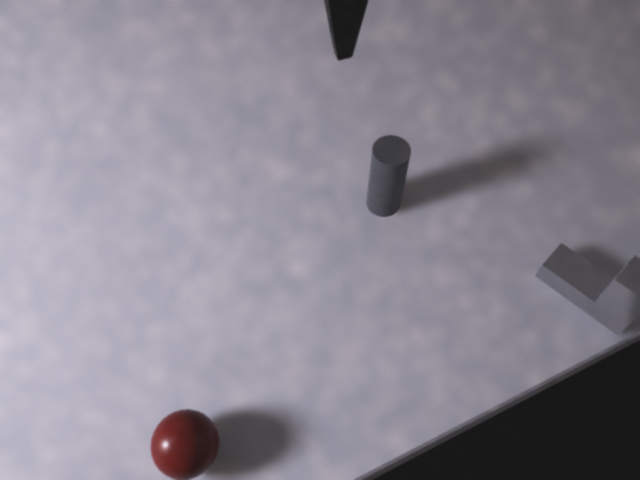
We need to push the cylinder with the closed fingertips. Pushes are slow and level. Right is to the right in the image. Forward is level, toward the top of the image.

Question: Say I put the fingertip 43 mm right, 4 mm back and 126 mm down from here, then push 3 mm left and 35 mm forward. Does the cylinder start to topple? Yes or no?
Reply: Yes
